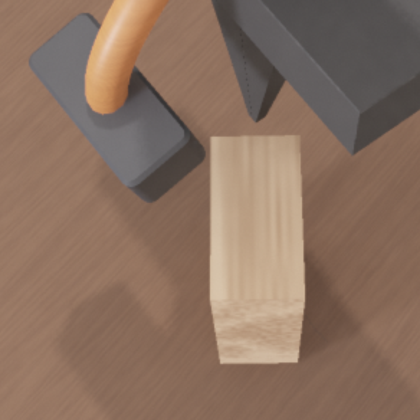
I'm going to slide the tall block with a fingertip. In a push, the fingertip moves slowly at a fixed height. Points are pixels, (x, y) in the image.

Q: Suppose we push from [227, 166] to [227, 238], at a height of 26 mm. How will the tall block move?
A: It slides, and turns counterclockwise by about 15° (seen from above).

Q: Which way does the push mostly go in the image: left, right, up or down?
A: down
